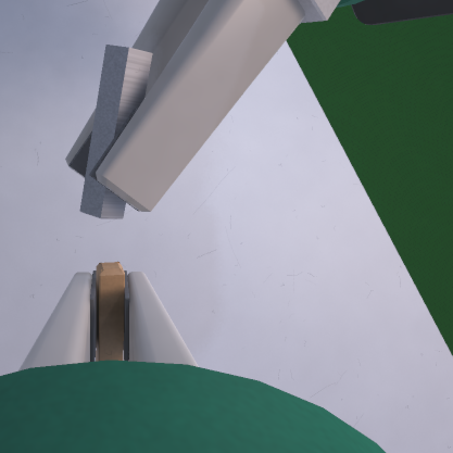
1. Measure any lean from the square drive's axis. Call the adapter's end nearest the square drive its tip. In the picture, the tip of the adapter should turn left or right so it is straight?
right

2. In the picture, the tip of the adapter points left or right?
left

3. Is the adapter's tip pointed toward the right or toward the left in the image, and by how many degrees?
Toward the left, 9°

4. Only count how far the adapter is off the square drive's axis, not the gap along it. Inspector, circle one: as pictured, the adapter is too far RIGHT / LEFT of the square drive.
Left

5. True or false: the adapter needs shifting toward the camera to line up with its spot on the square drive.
True

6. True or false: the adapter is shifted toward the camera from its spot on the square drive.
False

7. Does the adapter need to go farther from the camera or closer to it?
Closer to the camera, by 9.0 mm.

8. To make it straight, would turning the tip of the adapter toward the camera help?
No
